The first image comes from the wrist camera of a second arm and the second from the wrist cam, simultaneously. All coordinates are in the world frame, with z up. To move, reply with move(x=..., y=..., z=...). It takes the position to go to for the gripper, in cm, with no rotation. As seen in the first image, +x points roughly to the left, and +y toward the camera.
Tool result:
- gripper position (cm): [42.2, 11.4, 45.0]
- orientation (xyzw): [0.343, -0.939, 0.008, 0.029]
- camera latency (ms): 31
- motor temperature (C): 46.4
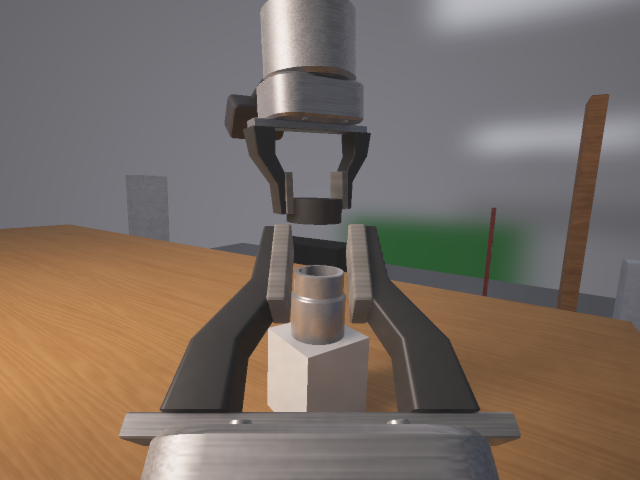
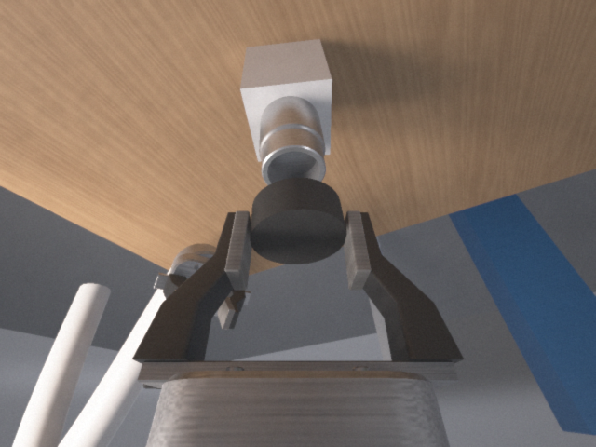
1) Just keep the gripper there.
move(x=42.2, y=11.4, z=45.0)
